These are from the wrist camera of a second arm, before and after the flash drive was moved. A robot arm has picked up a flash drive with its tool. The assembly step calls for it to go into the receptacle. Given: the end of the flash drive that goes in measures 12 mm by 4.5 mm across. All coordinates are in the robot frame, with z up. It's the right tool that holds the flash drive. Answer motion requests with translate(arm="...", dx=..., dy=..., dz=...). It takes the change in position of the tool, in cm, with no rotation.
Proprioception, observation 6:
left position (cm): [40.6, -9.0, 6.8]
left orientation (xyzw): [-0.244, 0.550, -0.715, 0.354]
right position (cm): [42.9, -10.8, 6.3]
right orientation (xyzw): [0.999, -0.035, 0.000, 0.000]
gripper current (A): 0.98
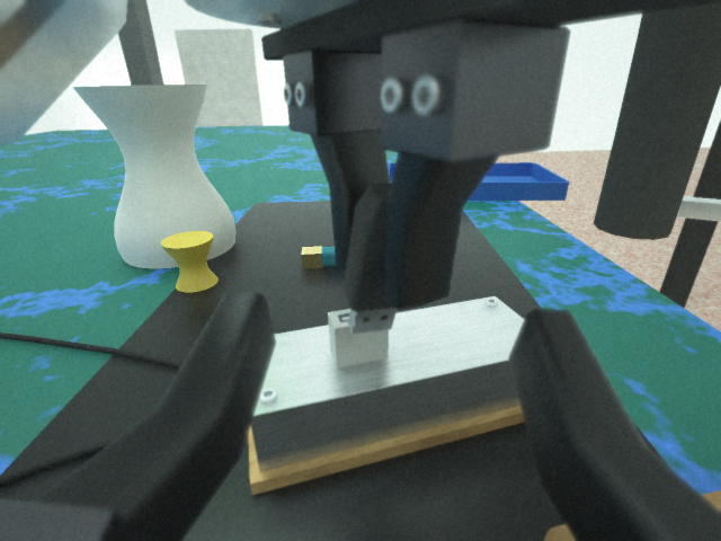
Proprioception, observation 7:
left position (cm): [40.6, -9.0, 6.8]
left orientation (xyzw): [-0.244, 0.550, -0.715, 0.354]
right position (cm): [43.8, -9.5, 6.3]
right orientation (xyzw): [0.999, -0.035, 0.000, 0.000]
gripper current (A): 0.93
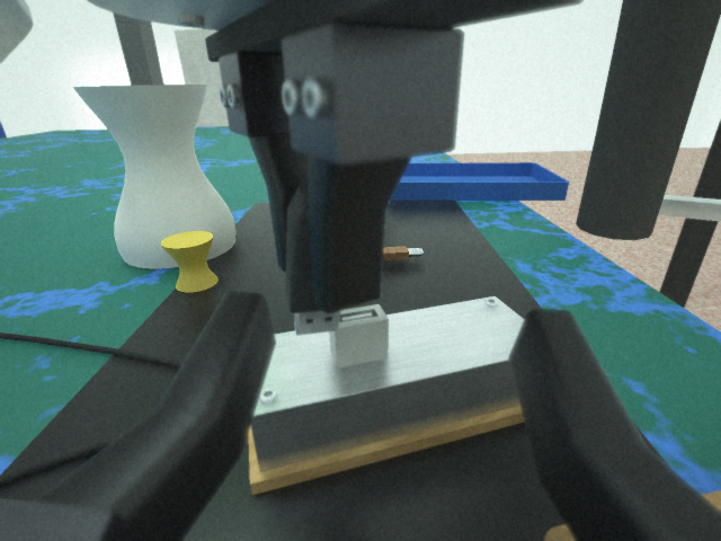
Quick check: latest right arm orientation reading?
[0.999, -0.035, 0.000, 0.000]

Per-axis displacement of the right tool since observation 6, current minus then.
[0.9, 1.3, 0.0]
